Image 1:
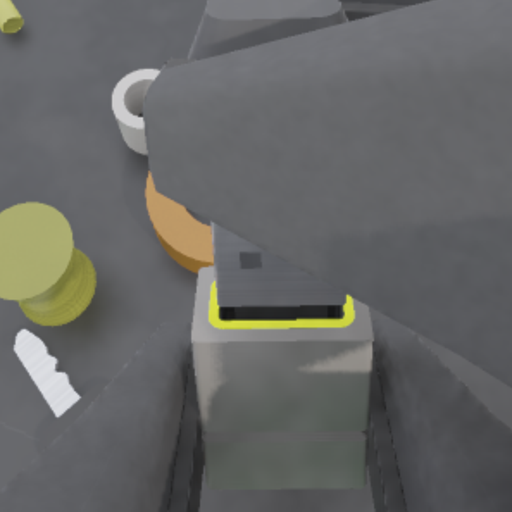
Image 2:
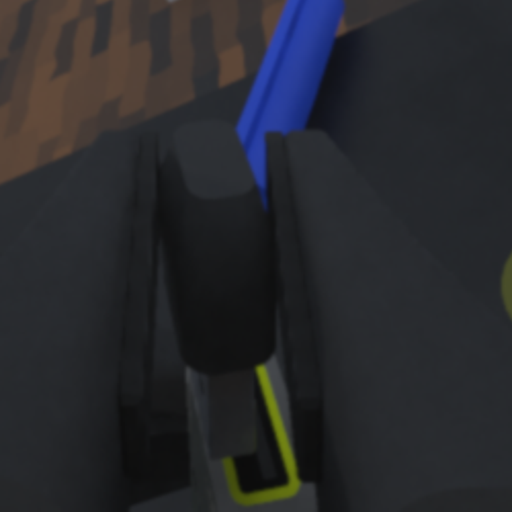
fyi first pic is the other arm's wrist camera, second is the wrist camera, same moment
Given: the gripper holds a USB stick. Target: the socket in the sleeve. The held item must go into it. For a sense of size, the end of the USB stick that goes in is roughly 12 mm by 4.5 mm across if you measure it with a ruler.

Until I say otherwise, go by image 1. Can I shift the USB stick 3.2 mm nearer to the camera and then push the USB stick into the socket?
Not yet. That move goes the wrong way. Move the USB stick 3.2 mm further from the camera. Then guide it straight in.
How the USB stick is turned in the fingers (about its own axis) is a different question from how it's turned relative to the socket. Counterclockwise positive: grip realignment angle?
-12°
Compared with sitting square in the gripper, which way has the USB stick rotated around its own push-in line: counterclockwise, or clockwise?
It has rotated counterclockwise, by 12 degrees.
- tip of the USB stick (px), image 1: (281, 289)
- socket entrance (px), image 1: (280, 300)
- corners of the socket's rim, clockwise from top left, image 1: (220, 283), (340, 281), (345, 319), (217, 321)
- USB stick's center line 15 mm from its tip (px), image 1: (277, 158)
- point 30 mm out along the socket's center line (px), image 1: (273, 35)
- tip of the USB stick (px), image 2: (218, 398)
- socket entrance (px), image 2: (248, 426)
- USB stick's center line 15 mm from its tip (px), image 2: (215, 281)
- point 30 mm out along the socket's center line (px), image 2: (244, 188)
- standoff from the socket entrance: 4.7 mm
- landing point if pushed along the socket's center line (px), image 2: (219, 432)
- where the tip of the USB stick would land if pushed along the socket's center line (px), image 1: (282, 325)
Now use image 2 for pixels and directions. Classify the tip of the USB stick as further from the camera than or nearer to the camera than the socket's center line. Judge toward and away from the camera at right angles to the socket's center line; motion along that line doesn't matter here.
nearer
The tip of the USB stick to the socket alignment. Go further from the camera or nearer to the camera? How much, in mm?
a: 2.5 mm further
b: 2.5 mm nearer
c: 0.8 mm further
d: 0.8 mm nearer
c
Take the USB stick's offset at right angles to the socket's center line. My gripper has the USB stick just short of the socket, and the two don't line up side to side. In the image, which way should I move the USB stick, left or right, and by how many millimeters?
Right, 3.1 mm
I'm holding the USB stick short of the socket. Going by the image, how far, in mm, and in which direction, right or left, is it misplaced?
3.1 mm, left
